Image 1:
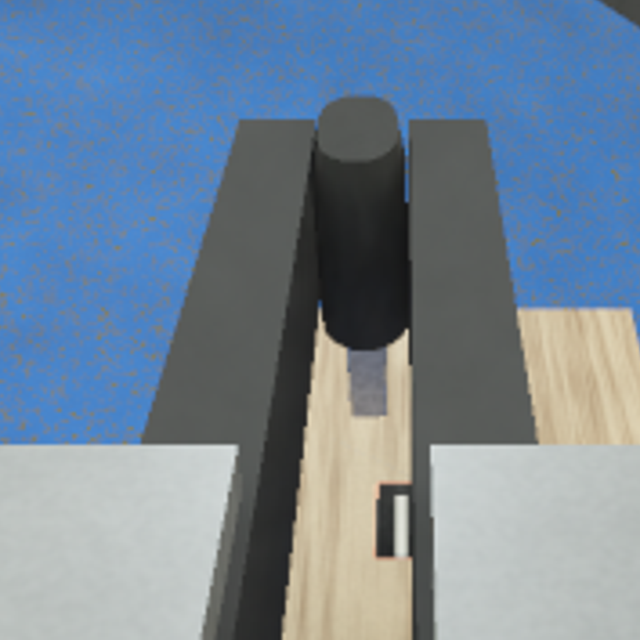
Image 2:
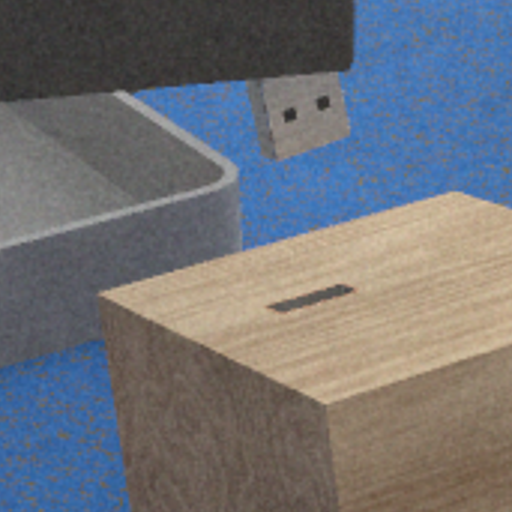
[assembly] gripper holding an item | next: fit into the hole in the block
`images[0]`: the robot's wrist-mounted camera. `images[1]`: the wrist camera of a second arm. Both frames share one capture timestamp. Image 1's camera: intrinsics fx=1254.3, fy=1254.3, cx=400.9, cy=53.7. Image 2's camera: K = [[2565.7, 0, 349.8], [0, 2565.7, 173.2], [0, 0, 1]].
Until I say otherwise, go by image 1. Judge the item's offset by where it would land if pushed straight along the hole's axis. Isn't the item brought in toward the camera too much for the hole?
No
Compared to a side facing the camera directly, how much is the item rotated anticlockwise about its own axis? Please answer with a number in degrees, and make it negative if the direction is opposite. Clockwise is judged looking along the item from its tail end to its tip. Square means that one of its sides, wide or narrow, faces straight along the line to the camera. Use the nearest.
-3.4
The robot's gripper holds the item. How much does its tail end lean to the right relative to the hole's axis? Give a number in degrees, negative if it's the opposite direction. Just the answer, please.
-1.4
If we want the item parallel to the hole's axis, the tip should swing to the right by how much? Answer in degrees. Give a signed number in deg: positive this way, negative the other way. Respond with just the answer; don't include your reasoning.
-1.4
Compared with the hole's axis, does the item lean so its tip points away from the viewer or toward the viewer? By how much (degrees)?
away, 4.5°
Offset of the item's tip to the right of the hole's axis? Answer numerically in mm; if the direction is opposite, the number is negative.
-3
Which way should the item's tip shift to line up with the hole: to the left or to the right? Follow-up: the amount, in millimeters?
right, 3 mm
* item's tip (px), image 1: (370, 380)
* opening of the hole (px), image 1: (394, 519)
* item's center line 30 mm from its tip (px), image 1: (360, 190)
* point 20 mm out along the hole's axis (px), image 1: (394, 403)
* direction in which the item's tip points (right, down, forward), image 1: [0.02, 0.84, 0.54]
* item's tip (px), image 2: (307, 146)
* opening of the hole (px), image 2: (312, 298)
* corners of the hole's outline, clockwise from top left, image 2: (265, 306), (342, 283), (359, 290), (282, 314)
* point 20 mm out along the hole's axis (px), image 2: (293, 157)
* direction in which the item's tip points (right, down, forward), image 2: [0.20, 0.94, 0.28]
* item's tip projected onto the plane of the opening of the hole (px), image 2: (325, 287)
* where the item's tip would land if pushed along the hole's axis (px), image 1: (372, 496)
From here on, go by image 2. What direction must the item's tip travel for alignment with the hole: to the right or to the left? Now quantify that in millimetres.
left, 2 mm
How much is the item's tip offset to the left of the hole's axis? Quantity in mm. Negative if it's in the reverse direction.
-2
